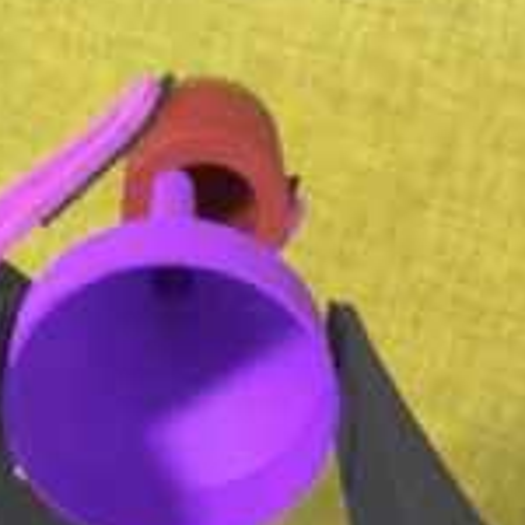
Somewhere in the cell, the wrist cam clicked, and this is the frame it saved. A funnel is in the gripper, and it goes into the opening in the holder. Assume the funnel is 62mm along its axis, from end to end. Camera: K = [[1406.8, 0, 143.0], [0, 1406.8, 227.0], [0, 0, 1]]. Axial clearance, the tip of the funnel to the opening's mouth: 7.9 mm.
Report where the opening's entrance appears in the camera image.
[205, 211]
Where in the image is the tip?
[173, 188]
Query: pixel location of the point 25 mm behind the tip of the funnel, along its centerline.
[172, 260]
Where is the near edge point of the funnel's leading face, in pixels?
[173, 170]
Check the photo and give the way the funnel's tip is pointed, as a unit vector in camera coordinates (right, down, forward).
[0.03, -0.40, 0.92]
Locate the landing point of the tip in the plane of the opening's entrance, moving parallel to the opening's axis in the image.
[173, 168]
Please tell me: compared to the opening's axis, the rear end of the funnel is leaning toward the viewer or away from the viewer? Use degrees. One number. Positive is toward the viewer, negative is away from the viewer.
0
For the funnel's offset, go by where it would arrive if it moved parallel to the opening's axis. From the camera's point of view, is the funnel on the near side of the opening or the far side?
The near side.
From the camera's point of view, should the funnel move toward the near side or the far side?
Toward the far side.
